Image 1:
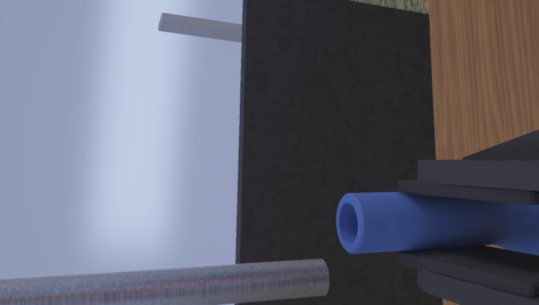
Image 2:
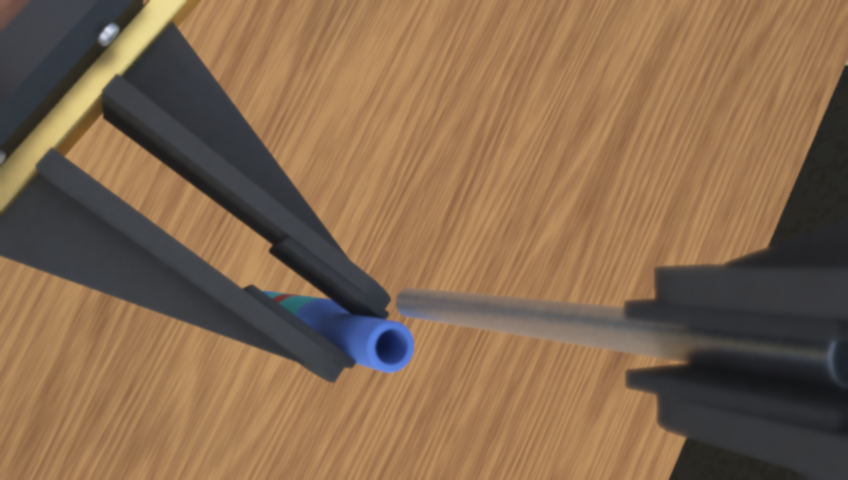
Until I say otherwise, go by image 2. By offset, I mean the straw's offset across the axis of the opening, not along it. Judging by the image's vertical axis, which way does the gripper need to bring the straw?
Down
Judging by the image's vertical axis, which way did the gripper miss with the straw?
Up
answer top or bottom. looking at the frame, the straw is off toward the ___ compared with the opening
top
